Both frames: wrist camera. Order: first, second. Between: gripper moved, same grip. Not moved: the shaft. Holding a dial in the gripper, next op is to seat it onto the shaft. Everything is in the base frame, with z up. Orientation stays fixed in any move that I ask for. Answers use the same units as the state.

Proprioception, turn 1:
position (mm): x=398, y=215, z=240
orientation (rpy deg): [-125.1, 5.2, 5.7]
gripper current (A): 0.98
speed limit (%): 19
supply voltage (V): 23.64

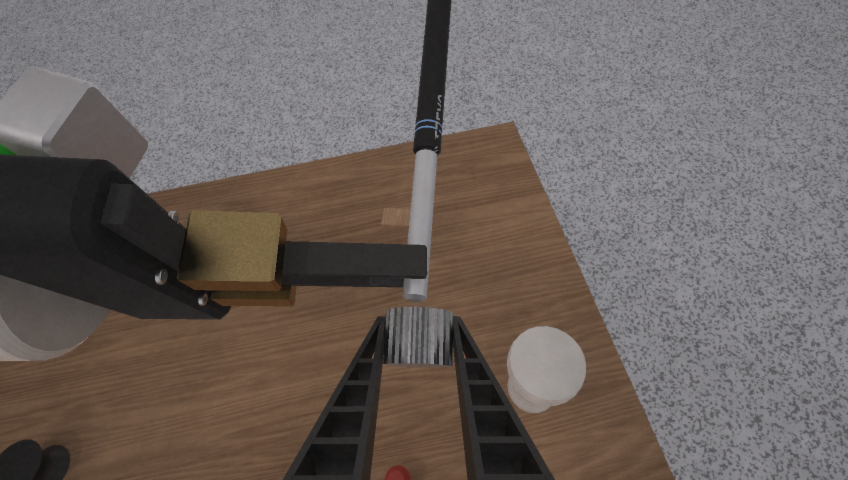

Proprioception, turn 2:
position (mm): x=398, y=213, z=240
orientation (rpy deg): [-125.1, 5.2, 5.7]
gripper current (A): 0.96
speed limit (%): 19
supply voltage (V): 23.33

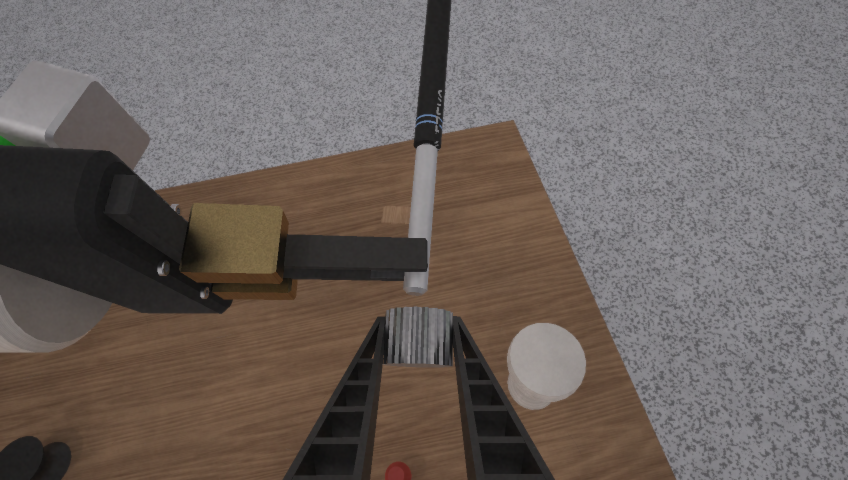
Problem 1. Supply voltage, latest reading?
23.33 V

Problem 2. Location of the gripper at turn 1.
x=398, y=215, z=240

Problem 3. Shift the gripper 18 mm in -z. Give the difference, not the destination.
x=0, y=0, z=-18
